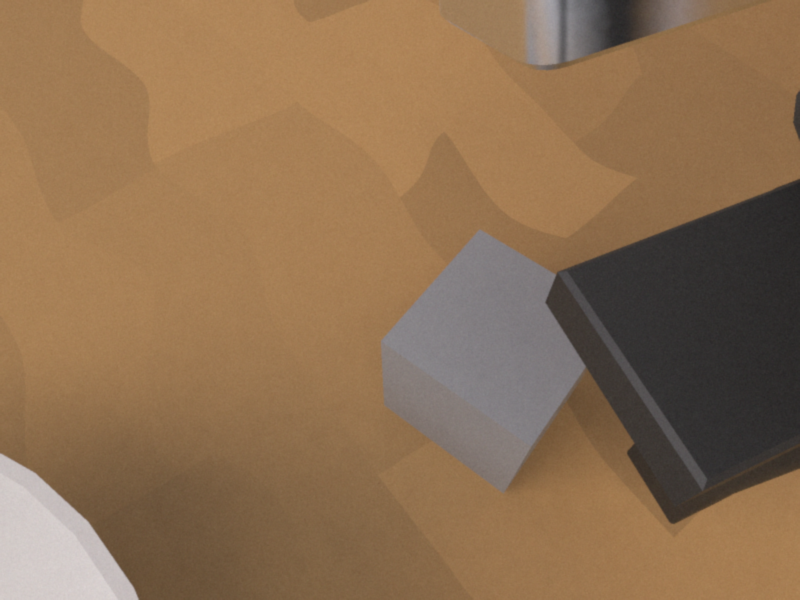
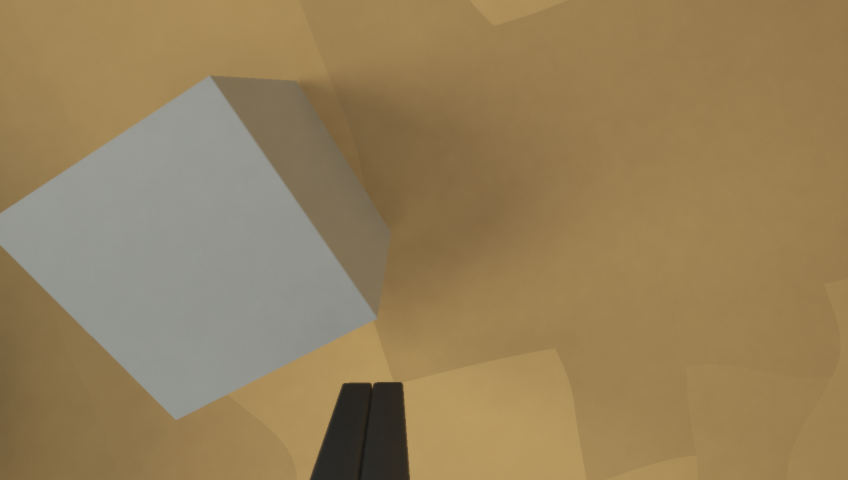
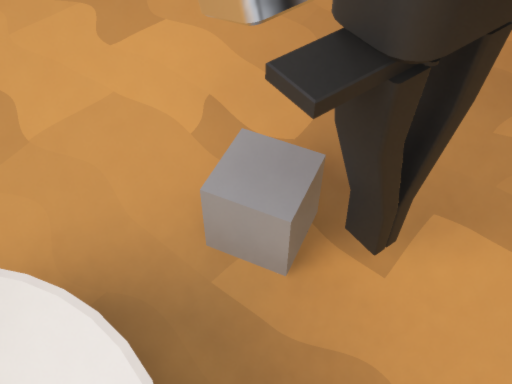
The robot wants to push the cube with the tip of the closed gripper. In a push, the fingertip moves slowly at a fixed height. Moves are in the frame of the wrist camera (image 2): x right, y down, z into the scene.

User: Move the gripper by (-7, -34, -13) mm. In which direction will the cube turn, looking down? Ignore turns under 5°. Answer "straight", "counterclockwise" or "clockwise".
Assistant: counterclockwise
